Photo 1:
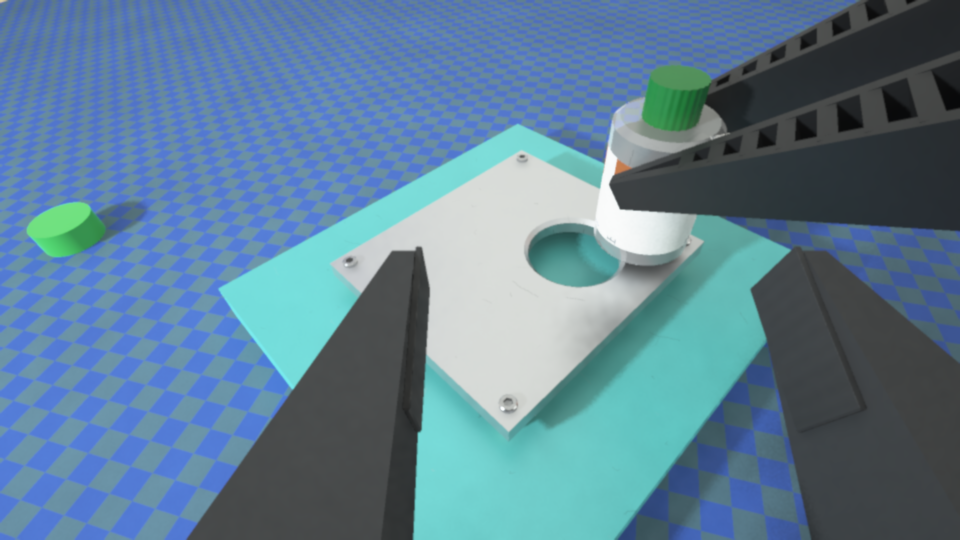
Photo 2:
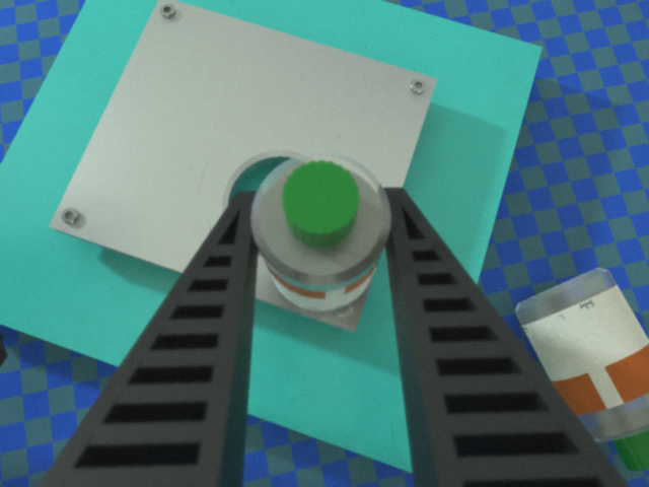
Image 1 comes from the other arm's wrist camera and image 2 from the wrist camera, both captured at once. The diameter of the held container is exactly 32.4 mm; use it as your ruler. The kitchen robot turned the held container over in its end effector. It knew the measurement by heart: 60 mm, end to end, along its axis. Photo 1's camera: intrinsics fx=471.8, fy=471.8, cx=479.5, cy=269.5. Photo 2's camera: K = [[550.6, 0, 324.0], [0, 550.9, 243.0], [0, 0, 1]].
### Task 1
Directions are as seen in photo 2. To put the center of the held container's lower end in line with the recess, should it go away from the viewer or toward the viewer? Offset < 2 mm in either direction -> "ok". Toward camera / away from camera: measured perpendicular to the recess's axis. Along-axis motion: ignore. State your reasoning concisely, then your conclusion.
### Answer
Photo 2: leading end at (321, 260), recess at (279, 203)
Photo 1: leading end at (638, 238), recess at (574, 249)
Let g be the gap along the axis, d the offset away from photo 2's camera, and s the offset to the right in photo 2
s ≈ 10.4 mm
In photo 2 it looks -20.5 mm out along the axis: 0.33 g + 0.94 d - 0.08 s = -20.5
In photo 1 it looks 7.1 mm out along the axis: 0.73 g + 0.05 d + 0.68 s = 7.1
Solving: g = 1.5 mm, d = -21.5 mm
Answer: away
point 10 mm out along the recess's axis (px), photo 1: (577, 229)
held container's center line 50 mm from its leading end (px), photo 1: (671, 110)
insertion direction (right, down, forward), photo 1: [0.04, 0.69, 0.72]
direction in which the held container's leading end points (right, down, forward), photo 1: [0.05, 0.70, 0.72]
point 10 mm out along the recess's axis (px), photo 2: (276, 192)
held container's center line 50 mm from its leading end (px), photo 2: (320, 211)
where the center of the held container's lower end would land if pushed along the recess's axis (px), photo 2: (321, 261)
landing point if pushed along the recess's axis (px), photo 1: (637, 241)
